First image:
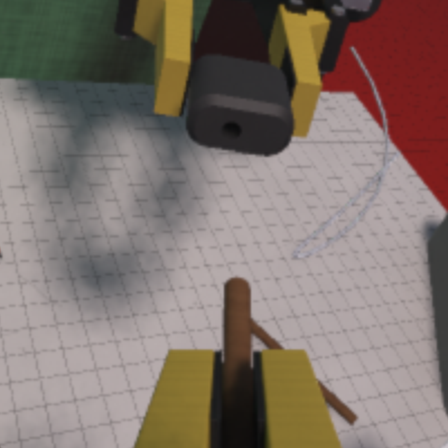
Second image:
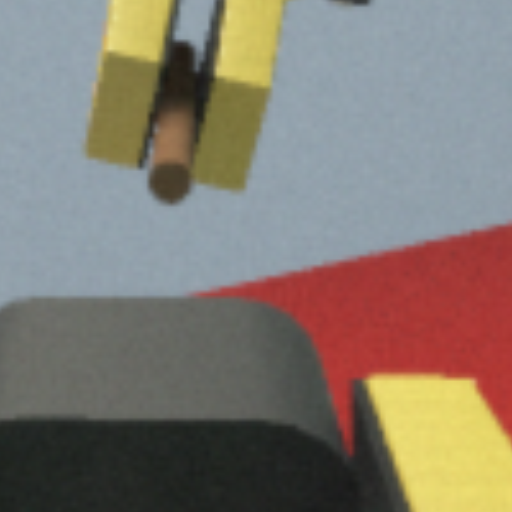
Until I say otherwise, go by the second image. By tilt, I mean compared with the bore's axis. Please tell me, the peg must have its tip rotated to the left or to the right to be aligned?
To the right.

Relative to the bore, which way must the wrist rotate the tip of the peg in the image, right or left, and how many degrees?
Right, 3 degrees

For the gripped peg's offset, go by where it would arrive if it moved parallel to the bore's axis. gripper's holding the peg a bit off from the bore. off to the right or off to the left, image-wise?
to the right

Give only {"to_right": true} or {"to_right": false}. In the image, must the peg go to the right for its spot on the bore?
{"to_right": false}

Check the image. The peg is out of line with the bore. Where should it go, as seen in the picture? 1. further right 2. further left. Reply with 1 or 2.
2

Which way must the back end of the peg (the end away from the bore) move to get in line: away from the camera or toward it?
Away from the camera

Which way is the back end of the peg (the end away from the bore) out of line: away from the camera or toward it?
Toward it

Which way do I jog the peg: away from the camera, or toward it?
away

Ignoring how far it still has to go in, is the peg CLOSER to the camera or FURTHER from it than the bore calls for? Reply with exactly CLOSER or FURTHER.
CLOSER
